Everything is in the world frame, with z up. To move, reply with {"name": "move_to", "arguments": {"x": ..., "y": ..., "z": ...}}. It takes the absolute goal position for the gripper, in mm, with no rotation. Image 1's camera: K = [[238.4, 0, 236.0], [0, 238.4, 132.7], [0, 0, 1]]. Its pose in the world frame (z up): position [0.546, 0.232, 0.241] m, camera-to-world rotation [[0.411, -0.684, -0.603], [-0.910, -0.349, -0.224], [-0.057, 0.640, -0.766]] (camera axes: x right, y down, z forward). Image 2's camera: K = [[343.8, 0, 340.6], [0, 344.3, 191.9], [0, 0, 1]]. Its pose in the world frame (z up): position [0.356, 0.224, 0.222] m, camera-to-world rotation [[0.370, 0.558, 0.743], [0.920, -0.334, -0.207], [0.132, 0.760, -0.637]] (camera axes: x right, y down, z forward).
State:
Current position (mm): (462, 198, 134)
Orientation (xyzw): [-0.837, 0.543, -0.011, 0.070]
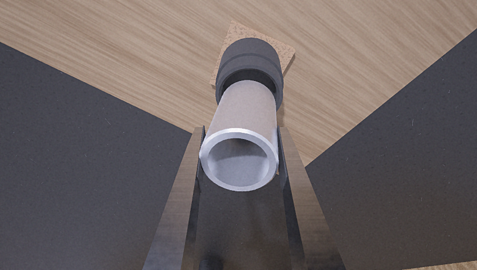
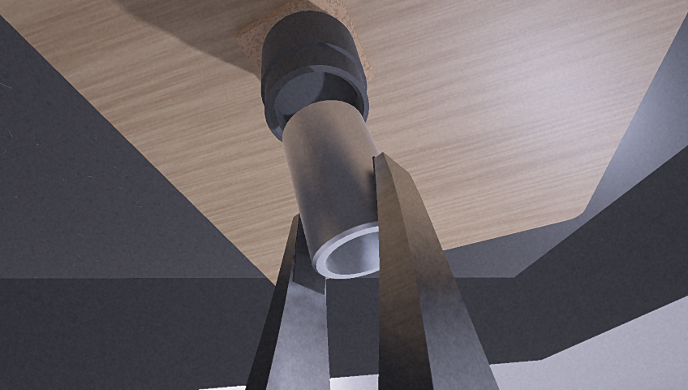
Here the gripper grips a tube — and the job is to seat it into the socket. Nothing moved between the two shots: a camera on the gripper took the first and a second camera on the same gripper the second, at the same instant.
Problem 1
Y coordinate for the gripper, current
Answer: 198 mm
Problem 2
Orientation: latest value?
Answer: [-0.837, 0.543, -0.011, 0.070]
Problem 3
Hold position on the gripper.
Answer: {"name": "move_to", "arguments": {"x": 462, "y": 198, "z": 134}}
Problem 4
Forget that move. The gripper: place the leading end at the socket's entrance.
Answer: {"name": "move_to", "arguments": {"x": 461, "y": 197, "z": 118}}
